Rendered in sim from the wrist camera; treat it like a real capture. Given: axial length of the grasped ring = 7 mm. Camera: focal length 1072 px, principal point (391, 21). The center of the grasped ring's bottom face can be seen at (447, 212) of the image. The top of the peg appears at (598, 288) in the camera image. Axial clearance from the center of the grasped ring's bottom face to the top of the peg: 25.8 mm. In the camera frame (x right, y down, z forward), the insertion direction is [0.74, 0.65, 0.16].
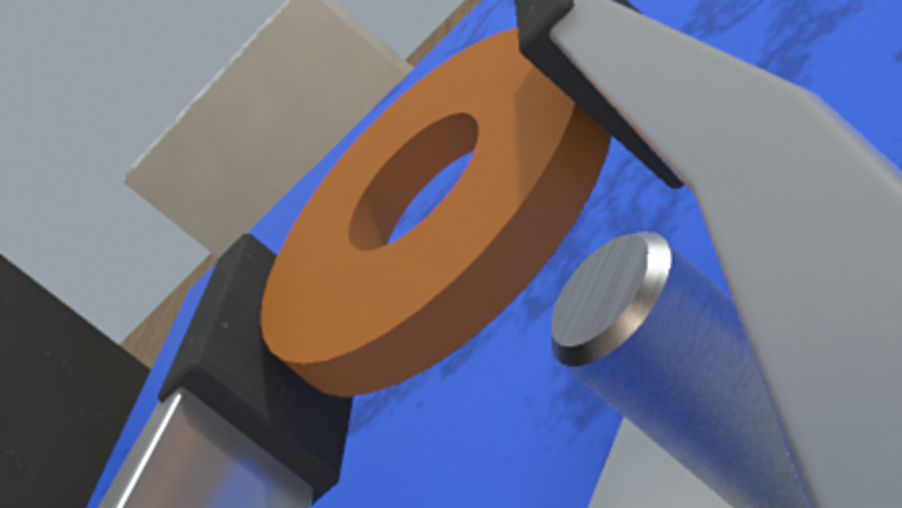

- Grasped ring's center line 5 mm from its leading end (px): (423, 190)
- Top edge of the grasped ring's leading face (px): (586, 61)
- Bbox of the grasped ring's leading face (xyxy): [298, 58, 616, 396]
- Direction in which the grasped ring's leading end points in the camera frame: [0.68, 0.68, 0.27]
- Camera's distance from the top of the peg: 16.4 cm
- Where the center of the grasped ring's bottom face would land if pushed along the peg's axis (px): (579, 325)

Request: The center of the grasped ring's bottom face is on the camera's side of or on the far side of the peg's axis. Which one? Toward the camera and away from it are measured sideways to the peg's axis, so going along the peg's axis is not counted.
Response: Camera's side

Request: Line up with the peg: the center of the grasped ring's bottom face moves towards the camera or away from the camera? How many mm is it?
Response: Away, 2.5 mm

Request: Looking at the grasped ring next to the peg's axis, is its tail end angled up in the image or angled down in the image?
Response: Up

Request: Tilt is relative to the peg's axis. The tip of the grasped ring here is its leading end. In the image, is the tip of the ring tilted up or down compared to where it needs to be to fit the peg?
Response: down

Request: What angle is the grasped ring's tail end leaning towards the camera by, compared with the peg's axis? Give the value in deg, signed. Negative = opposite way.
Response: 7

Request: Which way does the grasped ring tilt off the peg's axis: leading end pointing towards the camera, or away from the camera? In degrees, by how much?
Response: Away, 7 degrees
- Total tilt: 7 degrees
